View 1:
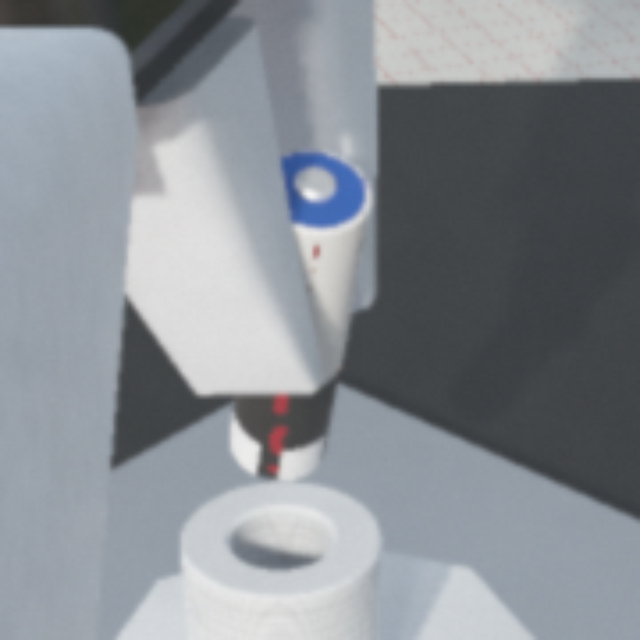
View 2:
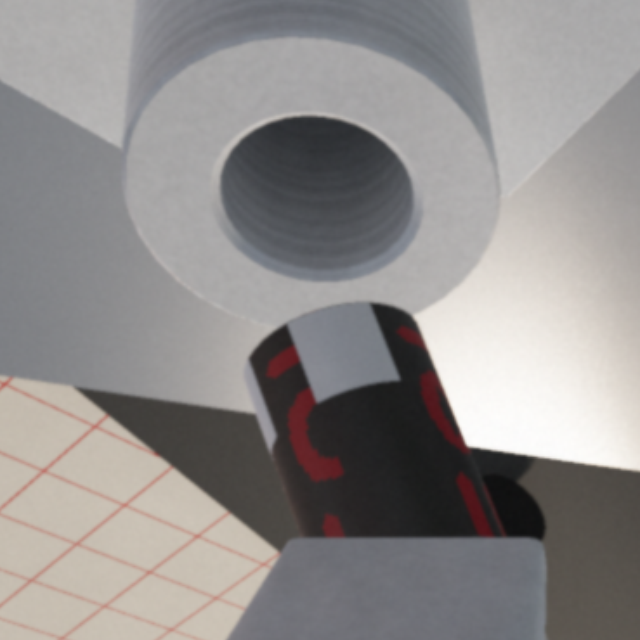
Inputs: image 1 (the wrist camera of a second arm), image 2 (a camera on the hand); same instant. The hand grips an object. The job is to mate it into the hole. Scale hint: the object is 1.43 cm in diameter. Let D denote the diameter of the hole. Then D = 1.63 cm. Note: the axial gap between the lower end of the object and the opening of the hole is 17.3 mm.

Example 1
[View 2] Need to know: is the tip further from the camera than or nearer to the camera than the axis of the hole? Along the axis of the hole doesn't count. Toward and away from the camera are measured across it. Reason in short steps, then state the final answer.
View 2: tip at (332, 352), hole at (319, 203)
View 1: tip at (277, 443), hole at (281, 536)
Let g be the gap along the axis, d the offset away from view 2's camera, and s the offset to the right in view 2
s ≈ 0.5 mm
In view 2 it looks 11.3 mm out along the axis: 0.62 g + 0.78 d = 11.3
In view 1 it looks 13.8 mm out along the axis: 0.82 g - 0.49 d - 0.29 s = 13.8
Solving: g = 17.4 mm, d = 0.7 mm
Final answer: further

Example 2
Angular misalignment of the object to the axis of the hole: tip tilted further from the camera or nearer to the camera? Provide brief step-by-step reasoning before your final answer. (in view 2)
If it were straight, the object would be seen about 45° from end-on
It's seen about 60° from end-on
Its tail end leans 60 - 45 = 15° further from the camera, so its tip points nearer to the camera
Final answer: nearer

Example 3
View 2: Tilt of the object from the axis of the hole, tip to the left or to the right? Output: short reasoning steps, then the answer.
Tip at (332, 352)
10 mm back along its center line: (374, 461)
If it were straight, that would be at (337, 448)
The difference has a component of 36.6 px to the right
At about 13.51 px/mm, that's 36.6 / 13.51 = 2.7 mm
Its tail end leans asin(2.7 / 10) = 16° that way, so its tip points to the left
Final answer: left
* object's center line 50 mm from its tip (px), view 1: (315, 188)
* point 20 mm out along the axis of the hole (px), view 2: (327, 371)
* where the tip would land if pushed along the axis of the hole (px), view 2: (325, 209)
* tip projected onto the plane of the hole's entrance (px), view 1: (281, 539)

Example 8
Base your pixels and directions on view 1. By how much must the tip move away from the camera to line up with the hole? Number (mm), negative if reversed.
0.8

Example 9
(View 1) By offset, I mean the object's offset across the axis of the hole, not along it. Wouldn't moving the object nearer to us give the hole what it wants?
No
